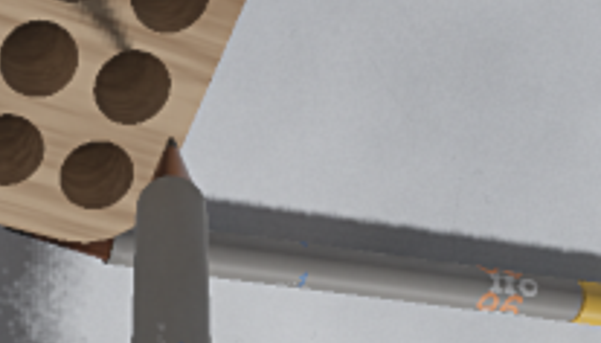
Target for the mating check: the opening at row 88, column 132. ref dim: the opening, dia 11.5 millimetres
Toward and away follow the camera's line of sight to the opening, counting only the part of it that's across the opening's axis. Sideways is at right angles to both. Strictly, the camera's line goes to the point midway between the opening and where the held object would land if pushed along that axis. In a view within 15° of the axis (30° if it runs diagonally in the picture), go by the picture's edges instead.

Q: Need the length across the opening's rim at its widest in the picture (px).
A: 80
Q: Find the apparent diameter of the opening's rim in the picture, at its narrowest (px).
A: 72
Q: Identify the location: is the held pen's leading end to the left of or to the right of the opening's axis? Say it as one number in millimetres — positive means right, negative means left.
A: 2
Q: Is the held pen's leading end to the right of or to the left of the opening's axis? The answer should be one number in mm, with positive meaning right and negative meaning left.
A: 2
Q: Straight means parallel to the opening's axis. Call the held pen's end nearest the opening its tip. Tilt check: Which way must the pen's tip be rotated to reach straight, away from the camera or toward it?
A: The tip must be rotated 8° toward the camera.
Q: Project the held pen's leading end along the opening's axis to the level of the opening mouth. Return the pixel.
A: (158,108)
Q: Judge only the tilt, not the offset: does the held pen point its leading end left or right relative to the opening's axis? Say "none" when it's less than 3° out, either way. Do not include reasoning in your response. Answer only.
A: Right
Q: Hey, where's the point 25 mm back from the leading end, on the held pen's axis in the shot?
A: (171,222)
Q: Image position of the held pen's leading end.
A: (171,139)
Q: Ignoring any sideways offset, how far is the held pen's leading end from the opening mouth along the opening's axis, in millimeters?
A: 9 mm
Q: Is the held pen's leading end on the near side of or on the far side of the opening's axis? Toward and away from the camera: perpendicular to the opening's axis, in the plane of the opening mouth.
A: Far side
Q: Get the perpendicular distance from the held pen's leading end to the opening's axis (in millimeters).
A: 5
